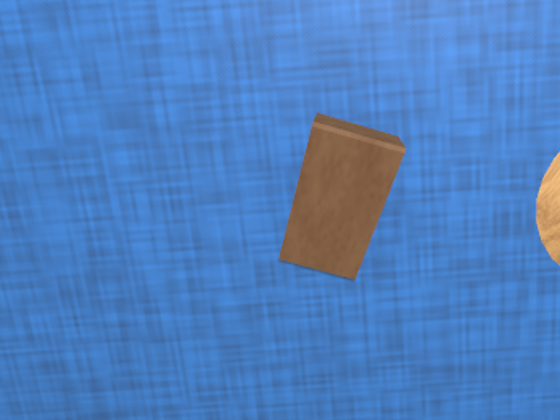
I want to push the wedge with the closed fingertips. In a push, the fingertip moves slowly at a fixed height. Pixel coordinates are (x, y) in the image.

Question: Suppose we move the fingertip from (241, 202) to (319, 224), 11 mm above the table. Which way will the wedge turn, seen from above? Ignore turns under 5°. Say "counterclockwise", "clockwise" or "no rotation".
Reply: counterclockwise
